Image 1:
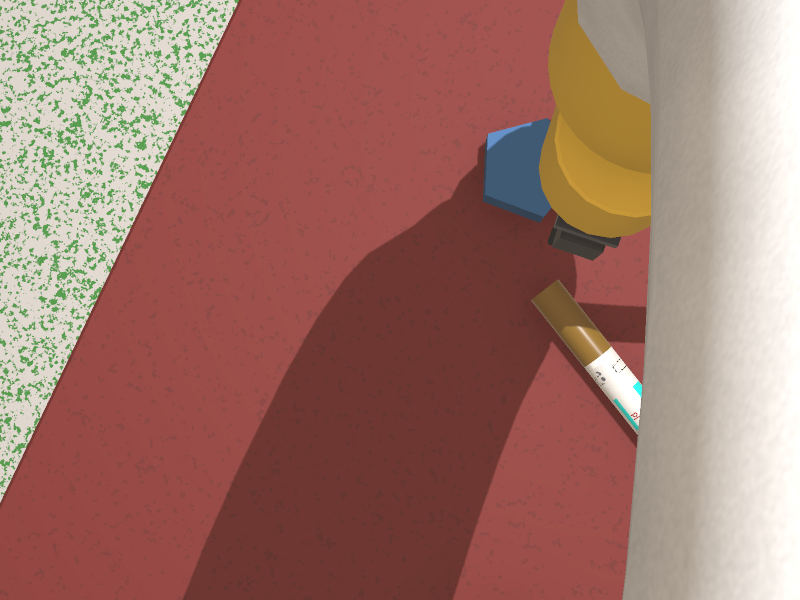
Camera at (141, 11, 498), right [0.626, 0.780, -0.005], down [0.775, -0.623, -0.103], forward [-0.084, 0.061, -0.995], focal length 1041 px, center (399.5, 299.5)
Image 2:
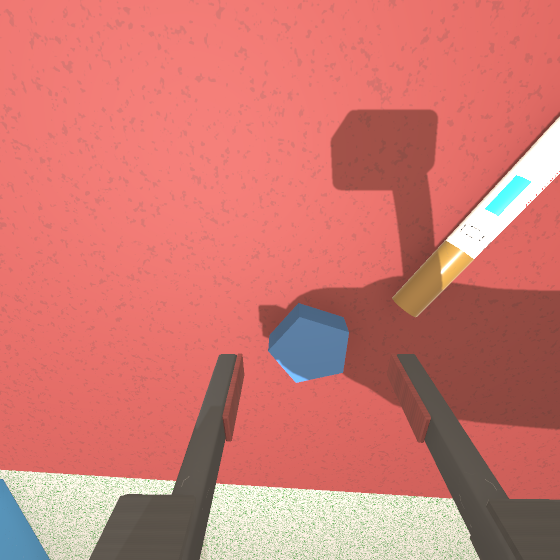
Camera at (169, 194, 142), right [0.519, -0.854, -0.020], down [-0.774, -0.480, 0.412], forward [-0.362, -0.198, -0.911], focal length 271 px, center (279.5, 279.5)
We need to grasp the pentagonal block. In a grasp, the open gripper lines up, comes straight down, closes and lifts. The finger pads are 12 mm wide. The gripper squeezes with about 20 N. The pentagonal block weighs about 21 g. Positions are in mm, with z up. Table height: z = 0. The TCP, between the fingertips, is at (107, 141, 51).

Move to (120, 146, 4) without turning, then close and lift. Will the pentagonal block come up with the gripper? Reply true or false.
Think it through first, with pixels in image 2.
Open fingertips: (256, 288) and (366, 287)
Their height above the table: 4 mm
Way in: clear.
Between the pads: nothing. They close 6 mm to the side of it.
Answer: false
